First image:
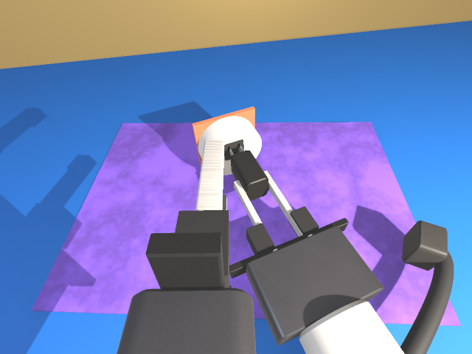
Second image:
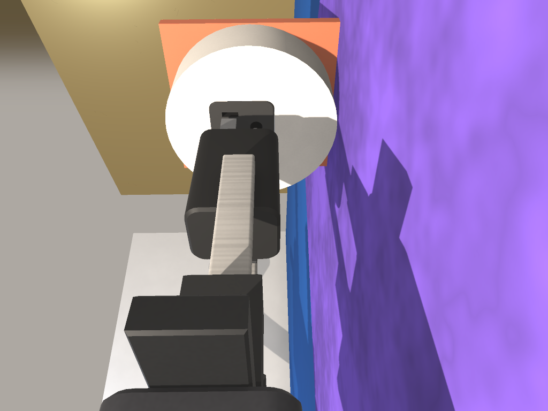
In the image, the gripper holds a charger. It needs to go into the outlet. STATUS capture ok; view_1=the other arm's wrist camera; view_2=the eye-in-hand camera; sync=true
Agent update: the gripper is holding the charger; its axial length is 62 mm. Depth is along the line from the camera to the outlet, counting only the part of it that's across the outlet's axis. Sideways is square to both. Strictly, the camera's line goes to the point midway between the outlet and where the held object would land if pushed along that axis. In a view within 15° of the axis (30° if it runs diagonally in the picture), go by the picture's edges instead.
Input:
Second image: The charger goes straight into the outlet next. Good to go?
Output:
Yes. It's lined up and straight, so push it straight in.
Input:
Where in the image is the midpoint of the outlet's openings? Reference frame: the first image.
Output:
(234, 150)
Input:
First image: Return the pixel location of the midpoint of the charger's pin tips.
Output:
(235, 152)
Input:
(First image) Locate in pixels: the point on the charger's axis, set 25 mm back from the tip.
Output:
(243, 166)
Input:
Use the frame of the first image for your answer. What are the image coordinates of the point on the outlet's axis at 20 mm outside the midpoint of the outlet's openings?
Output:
(240, 161)
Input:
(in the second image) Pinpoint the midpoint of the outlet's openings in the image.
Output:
(242, 127)
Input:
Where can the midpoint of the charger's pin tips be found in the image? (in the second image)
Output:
(242, 132)
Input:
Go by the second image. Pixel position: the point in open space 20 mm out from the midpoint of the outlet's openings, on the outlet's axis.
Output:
(240, 154)
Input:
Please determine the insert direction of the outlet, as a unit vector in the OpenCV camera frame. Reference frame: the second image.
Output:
[-0.01, -0.68, 0.74]
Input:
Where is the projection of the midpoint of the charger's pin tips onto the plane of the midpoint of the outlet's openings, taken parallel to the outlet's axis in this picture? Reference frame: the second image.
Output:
(242, 126)
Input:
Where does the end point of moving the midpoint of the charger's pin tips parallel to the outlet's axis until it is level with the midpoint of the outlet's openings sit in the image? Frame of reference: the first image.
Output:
(234, 150)
